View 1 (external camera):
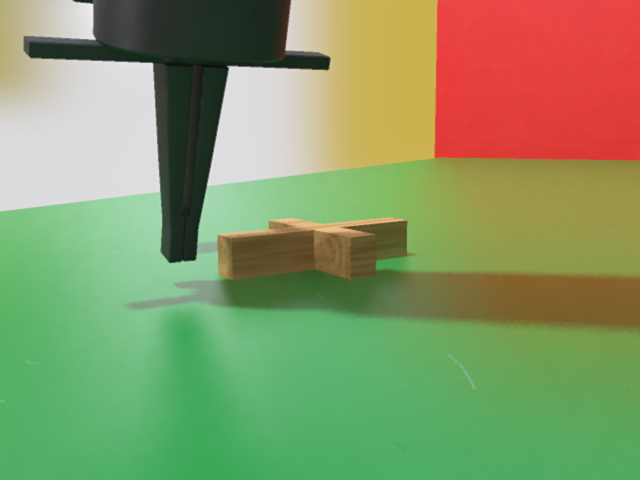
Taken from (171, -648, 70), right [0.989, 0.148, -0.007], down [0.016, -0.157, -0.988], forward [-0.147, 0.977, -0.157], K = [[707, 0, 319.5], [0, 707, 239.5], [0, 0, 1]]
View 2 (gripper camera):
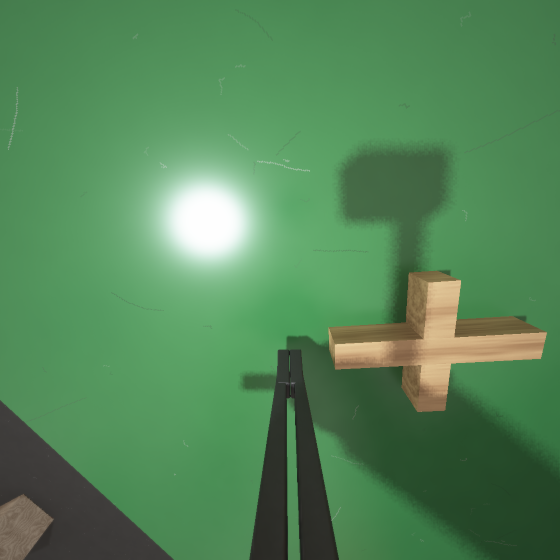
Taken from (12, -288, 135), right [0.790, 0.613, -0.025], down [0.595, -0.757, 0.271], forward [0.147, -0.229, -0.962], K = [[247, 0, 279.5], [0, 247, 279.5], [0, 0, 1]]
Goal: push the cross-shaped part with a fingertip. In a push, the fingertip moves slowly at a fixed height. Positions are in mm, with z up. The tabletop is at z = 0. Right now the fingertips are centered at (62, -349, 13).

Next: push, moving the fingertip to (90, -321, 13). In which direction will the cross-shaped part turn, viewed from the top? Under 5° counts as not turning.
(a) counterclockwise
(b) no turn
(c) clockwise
b

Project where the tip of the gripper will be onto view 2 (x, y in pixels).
(360, 349)

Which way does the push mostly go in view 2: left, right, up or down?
right

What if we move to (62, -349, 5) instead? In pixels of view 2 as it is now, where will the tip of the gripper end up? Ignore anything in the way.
(289, 348)

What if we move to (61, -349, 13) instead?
(288, 354)

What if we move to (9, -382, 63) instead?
(123, 415)
